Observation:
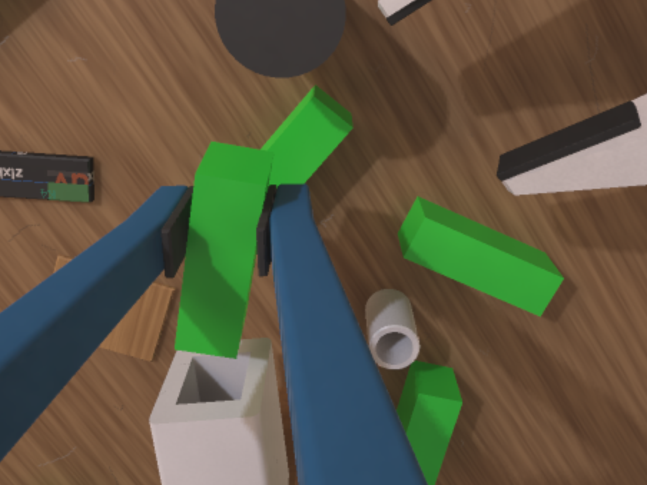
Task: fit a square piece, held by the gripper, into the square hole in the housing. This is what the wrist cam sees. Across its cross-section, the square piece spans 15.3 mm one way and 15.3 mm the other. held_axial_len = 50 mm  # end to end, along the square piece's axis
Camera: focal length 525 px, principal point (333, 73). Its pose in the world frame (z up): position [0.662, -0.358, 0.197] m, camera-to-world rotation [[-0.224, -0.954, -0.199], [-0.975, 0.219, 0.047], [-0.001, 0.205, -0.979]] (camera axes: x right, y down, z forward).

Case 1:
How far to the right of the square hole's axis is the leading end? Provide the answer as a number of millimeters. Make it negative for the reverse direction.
1.2
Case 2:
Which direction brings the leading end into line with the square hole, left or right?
Left
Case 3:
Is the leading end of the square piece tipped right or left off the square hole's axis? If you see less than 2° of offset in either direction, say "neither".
Left
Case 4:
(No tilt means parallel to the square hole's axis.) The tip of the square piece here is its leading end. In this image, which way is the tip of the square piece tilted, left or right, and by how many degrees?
Left, 13 degrees
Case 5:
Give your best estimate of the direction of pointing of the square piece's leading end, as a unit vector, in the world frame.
[-0.91, 0.40, -0.13]
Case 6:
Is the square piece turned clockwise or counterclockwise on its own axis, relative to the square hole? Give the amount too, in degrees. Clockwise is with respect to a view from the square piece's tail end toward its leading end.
0°
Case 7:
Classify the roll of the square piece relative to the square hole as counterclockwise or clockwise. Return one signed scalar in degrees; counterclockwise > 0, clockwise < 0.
0
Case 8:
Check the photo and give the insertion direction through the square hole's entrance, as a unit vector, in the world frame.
[-0.99, 0.13, 0.00]
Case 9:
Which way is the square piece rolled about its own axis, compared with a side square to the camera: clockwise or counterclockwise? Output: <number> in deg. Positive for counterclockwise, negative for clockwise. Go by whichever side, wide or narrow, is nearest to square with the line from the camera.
-6
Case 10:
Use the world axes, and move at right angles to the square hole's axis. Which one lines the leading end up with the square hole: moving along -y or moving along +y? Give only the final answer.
+y
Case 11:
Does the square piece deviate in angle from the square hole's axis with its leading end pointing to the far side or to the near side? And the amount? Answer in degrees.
Far side, 12°
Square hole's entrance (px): (215, 376)
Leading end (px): (212, 329)
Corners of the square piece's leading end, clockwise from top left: (190, 303), (246, 311), (236, 359), (174, 349)
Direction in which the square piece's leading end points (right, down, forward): [-0.19, 0.93, 0.33]
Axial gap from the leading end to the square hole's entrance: 14.5 mm
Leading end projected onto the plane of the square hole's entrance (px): (220, 377)
